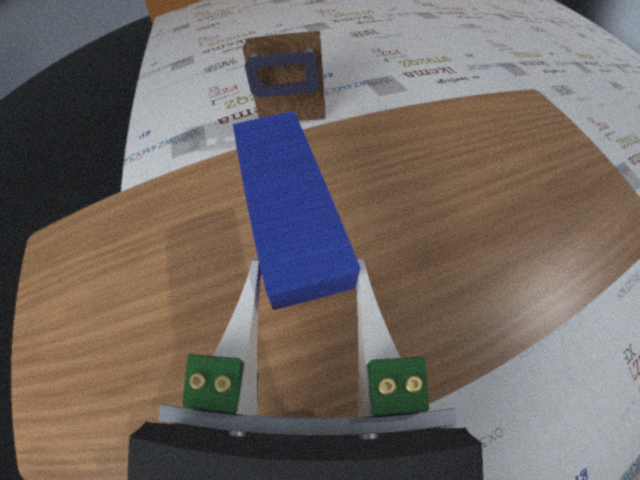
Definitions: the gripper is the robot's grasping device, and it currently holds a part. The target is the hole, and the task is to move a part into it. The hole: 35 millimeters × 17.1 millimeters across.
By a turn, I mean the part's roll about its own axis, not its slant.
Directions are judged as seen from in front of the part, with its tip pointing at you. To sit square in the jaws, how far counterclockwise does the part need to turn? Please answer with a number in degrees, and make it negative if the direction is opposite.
0
